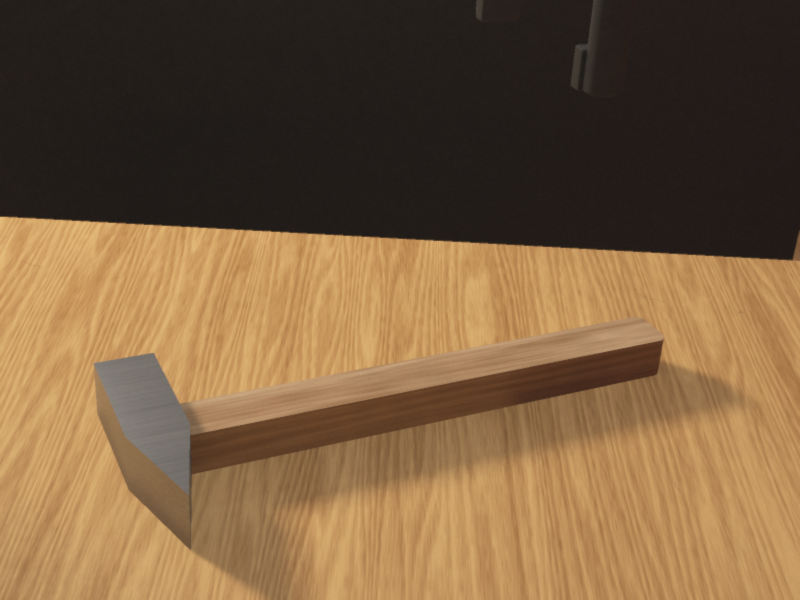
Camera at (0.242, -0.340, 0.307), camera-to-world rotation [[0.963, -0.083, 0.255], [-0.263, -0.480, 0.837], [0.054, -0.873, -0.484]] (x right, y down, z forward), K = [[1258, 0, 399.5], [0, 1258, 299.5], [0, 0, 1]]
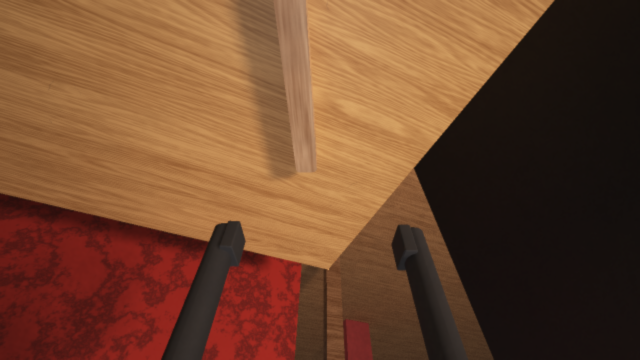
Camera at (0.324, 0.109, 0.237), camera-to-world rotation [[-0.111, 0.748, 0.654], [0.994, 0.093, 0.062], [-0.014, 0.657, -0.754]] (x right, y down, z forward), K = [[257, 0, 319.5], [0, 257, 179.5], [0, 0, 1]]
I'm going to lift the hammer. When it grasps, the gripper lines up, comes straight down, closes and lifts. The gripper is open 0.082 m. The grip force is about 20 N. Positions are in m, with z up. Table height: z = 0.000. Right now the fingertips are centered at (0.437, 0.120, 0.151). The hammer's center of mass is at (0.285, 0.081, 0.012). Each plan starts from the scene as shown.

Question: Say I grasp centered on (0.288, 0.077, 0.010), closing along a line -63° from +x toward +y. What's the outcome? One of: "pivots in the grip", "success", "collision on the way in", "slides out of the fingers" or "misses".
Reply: collision on the way in

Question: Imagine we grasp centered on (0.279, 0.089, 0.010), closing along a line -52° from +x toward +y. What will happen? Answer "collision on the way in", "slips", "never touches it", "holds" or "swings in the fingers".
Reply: holds

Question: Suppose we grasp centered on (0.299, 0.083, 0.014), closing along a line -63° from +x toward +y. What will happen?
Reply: A finger hits the hammer on the way in.
